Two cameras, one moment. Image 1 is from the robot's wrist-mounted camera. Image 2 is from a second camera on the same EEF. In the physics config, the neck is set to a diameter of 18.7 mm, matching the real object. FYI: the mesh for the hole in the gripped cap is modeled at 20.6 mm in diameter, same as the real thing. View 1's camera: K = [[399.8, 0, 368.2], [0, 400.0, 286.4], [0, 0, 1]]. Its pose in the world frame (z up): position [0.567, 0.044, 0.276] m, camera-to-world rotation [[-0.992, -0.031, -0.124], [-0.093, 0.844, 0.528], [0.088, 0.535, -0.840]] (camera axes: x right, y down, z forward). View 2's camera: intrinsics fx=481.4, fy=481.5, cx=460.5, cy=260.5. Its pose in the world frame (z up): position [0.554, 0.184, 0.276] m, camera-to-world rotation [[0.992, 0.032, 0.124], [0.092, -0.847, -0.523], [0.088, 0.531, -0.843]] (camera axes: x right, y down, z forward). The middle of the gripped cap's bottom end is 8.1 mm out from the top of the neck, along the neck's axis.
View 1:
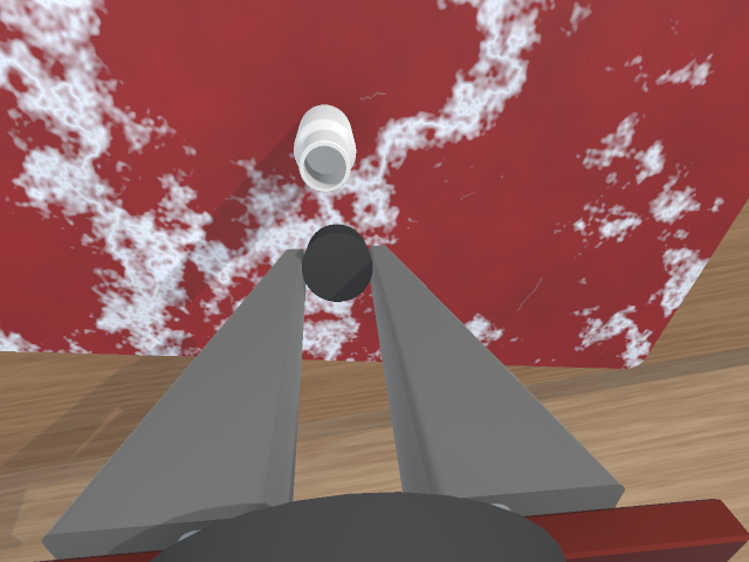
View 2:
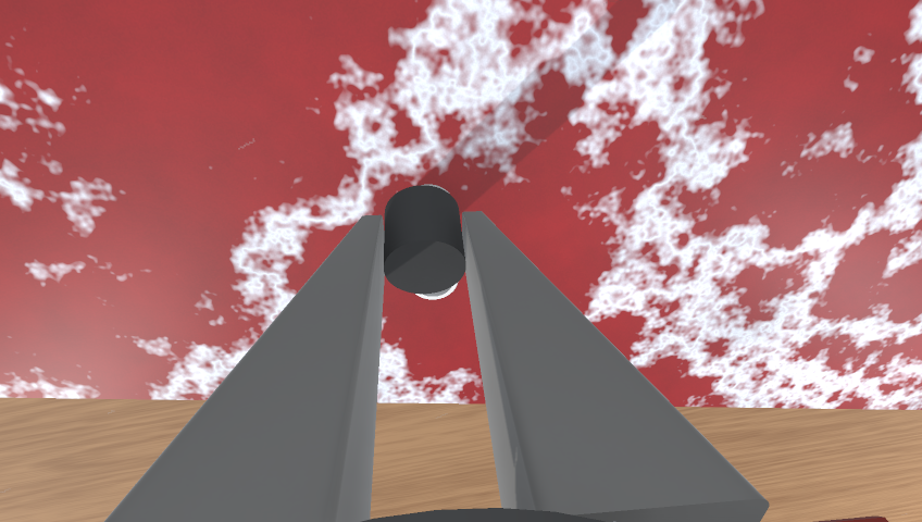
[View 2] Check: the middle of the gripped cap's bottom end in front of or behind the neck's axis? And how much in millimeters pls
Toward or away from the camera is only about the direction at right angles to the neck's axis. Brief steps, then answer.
View 2: leading end at (422, 213), neck at (433, 279)
View 1: leading end at (337, 254), neck at (325, 167)
Let g be the gap along the axis, d the offset away from view 2's camera, and s the offset to the right in view 2
s ≈ -2.5 mm
In view 2 it looks -21.2 mm out along the axis: 0.56 g + 0.83 d + 0.01 s = -21.2
In view 1 it looks 31.9 mm out along the axis: 0.27 g - 0.96 d + 0.08 s = 31.9
Solving: g = 8.3 mm, d = -31.1 mm
=> in front, 31.1 mm
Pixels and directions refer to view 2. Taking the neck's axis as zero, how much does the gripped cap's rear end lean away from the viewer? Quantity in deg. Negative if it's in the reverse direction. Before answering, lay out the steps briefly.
Leading end at (422, 213)
20 mm back along its center line: (424, 260)
If it were straight, that would be at (423, 245)
The difference has a component of 17.1 px away from the viewer
At about 3.0 px/mm, that's 17.1 / 3.0 = 5.7 mm
Its rear end leans asin(5.7 / 20) = 17° that way, so its leading end points toward the viewer
=> 17
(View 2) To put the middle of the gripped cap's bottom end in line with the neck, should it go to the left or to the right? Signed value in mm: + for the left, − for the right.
-2.5
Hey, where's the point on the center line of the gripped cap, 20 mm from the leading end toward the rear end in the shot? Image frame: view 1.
(337, 266)
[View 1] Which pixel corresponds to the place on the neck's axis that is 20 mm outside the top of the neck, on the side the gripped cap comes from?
(324, 185)
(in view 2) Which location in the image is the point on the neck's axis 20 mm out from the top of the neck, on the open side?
(435, 313)
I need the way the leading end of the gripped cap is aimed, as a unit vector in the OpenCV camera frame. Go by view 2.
[-0.09, -0.75, 0.66]
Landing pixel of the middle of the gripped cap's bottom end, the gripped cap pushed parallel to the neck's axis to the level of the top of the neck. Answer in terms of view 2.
(421, 202)
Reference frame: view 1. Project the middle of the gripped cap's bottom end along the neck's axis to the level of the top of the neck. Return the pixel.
(336, 245)
